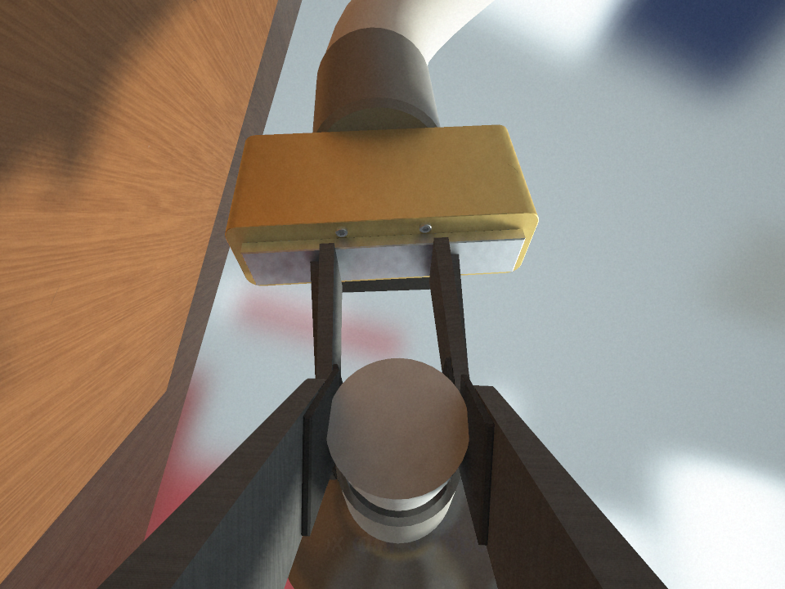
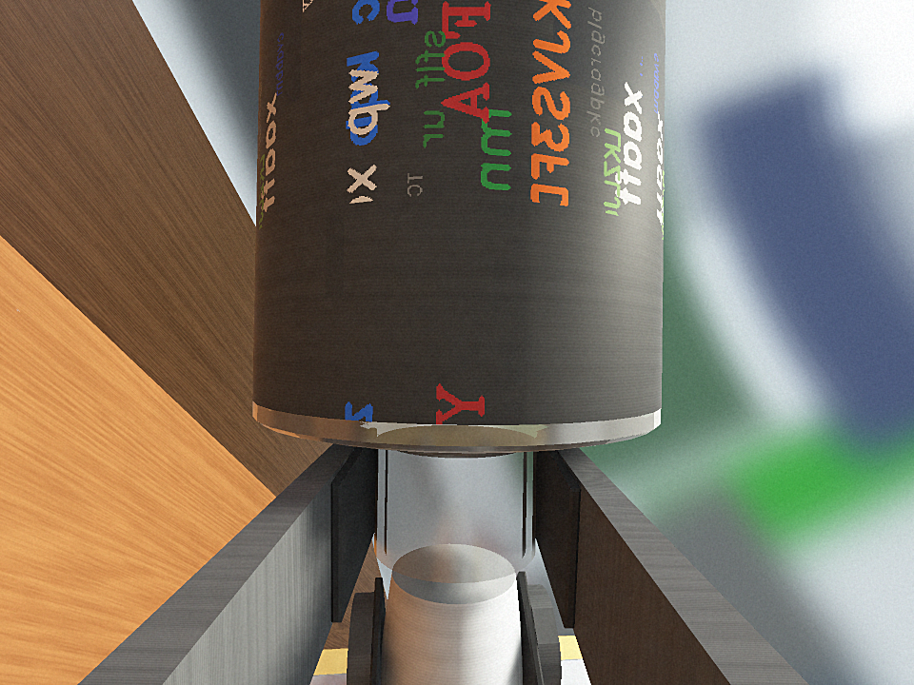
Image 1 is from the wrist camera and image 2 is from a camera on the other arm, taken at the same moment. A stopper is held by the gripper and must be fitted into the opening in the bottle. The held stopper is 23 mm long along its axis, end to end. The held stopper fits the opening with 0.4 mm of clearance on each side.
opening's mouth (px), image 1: (398, 455)
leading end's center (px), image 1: (398, 453)
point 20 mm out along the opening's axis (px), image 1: (398, 429)
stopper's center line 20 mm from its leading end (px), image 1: (397, 426)
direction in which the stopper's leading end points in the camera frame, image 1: [0.02, 0.62, 0.78]
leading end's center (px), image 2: (453, 570)
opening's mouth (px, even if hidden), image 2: (454, 544)
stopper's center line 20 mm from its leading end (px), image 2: (451, 656)
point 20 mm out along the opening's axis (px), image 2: (453, 632)
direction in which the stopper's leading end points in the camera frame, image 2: [0.03, -1.00, -0.01]
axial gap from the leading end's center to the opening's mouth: 6.6 mm
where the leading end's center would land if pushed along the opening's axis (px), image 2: (454, 541)
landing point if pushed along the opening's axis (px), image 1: (398, 461)
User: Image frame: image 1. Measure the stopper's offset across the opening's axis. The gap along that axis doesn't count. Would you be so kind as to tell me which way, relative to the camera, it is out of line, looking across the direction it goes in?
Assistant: Toward the camera
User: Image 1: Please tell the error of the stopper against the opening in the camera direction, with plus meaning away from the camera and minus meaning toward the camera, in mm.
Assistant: -1.6 mm
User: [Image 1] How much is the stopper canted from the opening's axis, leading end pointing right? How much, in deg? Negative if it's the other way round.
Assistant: 0.7
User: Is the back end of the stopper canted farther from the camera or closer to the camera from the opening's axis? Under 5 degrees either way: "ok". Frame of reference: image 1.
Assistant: ok
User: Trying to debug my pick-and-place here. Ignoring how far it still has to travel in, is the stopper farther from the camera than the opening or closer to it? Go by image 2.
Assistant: Farther
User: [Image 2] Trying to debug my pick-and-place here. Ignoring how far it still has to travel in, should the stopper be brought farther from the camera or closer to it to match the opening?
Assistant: Closer
